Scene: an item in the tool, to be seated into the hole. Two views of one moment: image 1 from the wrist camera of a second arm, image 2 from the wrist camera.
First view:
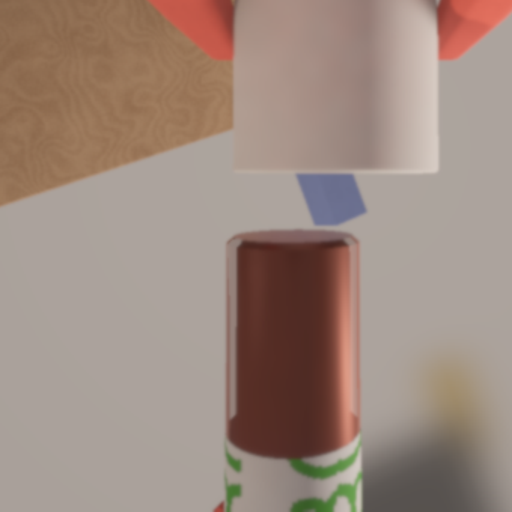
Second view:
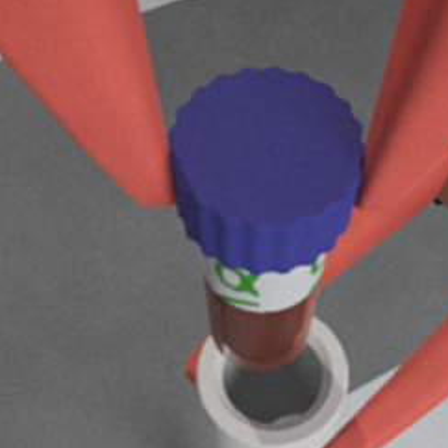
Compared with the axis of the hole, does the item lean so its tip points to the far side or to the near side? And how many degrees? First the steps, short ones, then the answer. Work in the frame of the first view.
Tip at (293, 235)
30 mm back along its center line: (293, 426)
If it were straight, that would be at (292, 425)
The difference has a component of 0.4 px to the near side
At about 2.86 px/mm, that's 0.4 / 2.86 = 0.1 mm
Its back end leans asin(0.1 / 30) = 0° that way
=> 0°
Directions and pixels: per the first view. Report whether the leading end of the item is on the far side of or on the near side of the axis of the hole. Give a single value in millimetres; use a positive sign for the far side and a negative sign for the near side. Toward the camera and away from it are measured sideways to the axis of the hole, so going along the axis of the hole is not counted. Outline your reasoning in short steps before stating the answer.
The first view: tip at (293, 235), hole at (335, 172)
The second view: tip at (260, 325), hole at (272, 372)
Let g be the gap along the axis, d the offset away from the first view's camera, and s the offset to the right in the first view
s ≈ -6.8 mm
In the first view it looks 10.0 mm out along the axis: 1.0 g = 10.0
In the second view it looks 9.5 mm out along the axis: 0.34 g - 0.71 d - 0.62 s = 9.5
Solving: g = 10.0 mm, d = -2.7 mm
=> -2.7
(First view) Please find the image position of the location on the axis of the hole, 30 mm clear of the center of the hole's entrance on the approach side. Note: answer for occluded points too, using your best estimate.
(335, 355)
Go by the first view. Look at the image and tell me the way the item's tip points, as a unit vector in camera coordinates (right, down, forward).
[0.00, -1.00, 0.05]
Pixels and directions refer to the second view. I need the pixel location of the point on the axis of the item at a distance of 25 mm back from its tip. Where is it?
(262, 269)
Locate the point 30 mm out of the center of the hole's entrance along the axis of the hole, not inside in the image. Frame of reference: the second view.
(276, 315)
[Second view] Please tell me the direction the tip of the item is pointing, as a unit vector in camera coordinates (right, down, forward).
[-0.02, 0.43, 0.90]
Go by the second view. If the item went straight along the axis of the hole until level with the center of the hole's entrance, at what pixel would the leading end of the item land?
(259, 343)
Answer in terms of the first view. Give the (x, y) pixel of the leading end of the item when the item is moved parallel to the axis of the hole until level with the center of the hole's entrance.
(293, 172)
